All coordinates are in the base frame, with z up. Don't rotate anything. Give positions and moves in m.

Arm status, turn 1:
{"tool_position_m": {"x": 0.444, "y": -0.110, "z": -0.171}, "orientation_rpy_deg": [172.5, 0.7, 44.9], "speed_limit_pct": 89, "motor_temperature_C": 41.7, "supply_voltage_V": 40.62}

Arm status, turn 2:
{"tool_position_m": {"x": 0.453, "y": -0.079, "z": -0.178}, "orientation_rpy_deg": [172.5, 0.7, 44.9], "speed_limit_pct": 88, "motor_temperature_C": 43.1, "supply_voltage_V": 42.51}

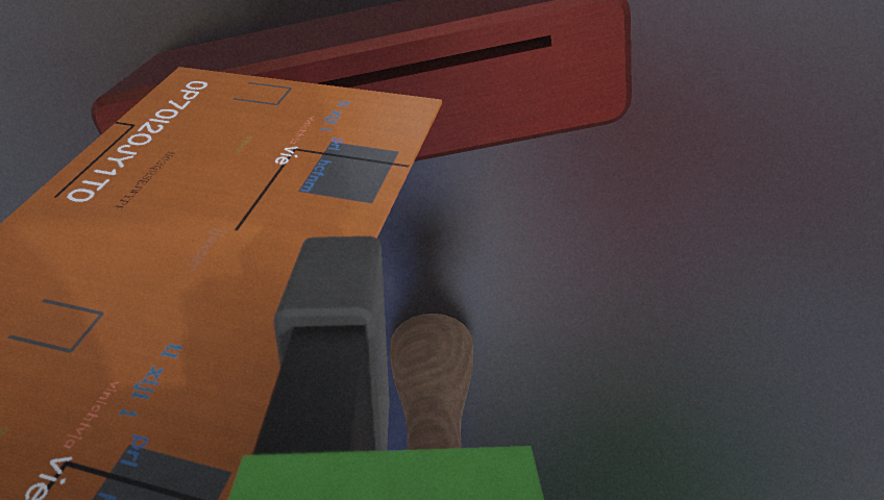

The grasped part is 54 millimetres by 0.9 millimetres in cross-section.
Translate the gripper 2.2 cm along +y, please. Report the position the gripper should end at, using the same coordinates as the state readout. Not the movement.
{"x": 0.453, "y": -0.057, "z": -0.178}

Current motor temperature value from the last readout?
43.1 C
